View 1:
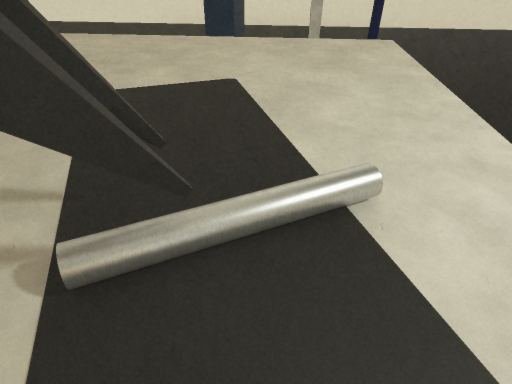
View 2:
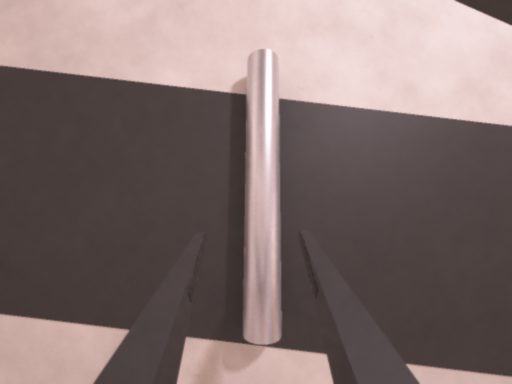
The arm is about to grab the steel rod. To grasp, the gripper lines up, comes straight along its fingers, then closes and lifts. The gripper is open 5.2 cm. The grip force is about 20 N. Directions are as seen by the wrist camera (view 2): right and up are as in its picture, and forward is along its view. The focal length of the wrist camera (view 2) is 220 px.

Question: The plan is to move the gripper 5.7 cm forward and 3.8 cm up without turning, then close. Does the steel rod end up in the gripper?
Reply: Yes.

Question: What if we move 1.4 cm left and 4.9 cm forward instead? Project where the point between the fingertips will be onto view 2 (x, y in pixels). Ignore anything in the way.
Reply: (236, 222)

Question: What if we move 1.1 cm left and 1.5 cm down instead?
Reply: (233, 261)
